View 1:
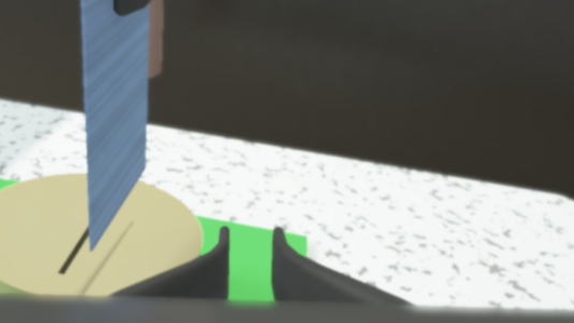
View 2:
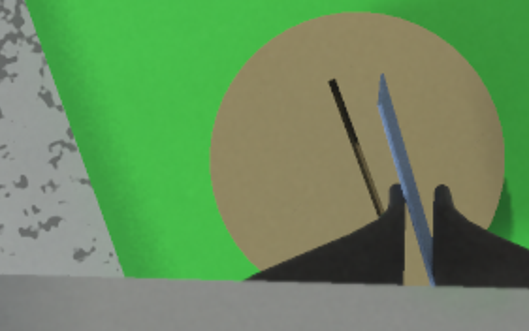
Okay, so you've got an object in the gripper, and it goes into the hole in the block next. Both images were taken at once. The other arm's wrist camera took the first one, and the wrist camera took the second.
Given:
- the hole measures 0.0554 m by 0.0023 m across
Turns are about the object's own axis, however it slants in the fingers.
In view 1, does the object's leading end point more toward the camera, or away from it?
Away

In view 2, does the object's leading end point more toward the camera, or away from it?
Away

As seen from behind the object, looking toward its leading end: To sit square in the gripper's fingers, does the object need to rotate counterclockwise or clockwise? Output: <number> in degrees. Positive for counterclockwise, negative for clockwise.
-17.5

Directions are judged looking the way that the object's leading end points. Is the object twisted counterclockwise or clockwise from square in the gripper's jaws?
Counterclockwise
